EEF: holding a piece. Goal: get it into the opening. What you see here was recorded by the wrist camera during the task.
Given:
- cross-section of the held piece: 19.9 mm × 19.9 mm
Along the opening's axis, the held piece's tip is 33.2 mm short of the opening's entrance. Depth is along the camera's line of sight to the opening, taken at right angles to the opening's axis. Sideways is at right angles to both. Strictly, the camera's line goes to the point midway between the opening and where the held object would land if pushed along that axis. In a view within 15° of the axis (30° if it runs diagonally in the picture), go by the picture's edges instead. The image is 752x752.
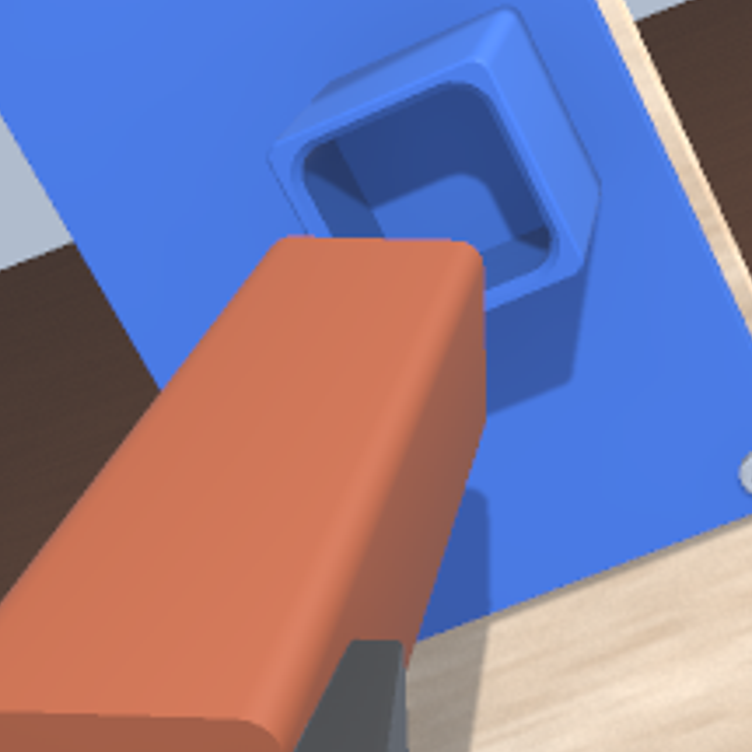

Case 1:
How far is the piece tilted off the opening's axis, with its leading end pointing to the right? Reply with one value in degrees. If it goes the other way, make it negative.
0

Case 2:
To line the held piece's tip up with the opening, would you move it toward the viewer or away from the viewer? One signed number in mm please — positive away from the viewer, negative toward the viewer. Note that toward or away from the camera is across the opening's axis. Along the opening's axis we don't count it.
-1.0

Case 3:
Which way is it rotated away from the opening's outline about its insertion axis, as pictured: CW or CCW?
CW
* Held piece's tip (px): (378, 339)
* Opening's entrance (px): (425, 211)
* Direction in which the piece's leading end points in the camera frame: [0.03, -0.32, 0.95]
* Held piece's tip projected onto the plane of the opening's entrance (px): (436, 226)
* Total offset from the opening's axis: 2.0 mm
